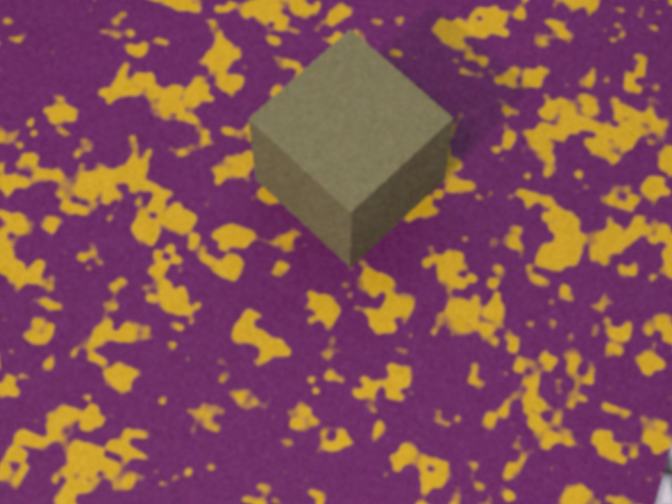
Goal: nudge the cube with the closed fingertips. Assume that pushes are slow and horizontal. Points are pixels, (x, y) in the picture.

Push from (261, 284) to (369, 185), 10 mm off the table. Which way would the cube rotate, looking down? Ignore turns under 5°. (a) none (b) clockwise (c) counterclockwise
c
